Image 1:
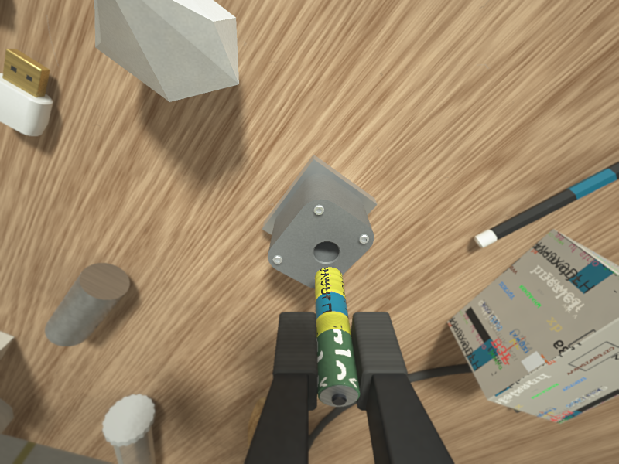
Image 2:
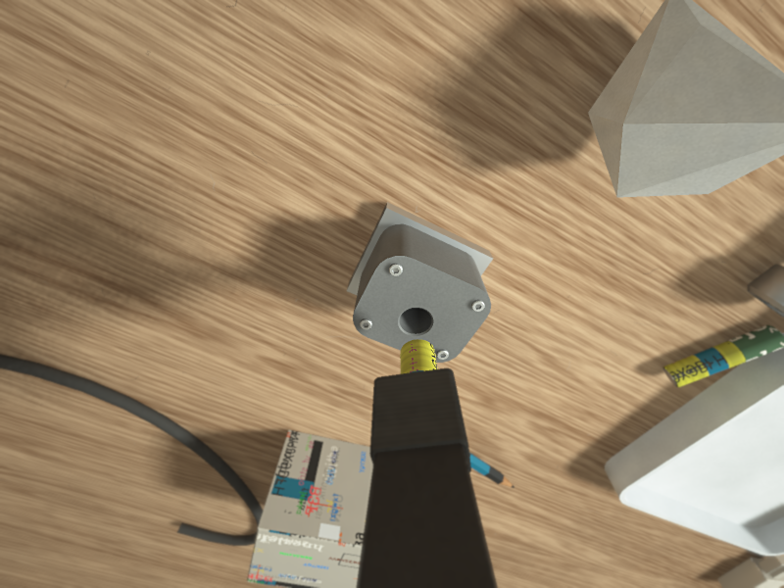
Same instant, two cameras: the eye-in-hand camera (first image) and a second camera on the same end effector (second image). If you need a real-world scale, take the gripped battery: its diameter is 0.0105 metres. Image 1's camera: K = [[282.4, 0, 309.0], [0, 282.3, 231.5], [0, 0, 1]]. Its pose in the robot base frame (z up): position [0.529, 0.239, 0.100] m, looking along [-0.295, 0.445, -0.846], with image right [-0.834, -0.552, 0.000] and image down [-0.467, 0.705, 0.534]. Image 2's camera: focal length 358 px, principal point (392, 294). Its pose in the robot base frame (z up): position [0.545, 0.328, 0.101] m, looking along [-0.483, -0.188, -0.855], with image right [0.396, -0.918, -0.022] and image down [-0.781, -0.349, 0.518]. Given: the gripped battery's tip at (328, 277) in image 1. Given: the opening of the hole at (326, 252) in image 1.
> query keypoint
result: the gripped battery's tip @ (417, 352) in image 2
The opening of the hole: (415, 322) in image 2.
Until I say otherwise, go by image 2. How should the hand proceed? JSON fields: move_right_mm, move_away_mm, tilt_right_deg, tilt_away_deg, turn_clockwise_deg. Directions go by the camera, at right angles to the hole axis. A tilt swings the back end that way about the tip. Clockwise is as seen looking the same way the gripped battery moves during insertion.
{"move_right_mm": -0.1, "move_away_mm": 0.0, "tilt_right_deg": 0, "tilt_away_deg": 0, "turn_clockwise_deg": 0}

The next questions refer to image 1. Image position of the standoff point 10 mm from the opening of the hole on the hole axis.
(327, 268)

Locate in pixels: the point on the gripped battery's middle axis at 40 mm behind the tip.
(337, 380)

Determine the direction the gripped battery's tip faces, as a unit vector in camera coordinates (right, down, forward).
[0.00, -0.53, 0.85]

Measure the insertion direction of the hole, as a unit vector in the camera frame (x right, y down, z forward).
[0.00, -0.53, 0.85]

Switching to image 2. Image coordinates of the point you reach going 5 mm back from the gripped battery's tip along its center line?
(418, 363)

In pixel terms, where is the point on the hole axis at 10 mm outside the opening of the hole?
(416, 340)

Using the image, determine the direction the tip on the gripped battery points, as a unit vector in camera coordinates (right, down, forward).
[0.02, -0.52, 0.86]

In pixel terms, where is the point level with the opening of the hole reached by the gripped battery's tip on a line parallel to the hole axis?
(415, 321)

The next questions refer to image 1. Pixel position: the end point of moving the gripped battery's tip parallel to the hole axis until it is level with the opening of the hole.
(326, 252)

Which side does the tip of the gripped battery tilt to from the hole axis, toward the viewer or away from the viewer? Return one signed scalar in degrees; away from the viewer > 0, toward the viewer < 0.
0
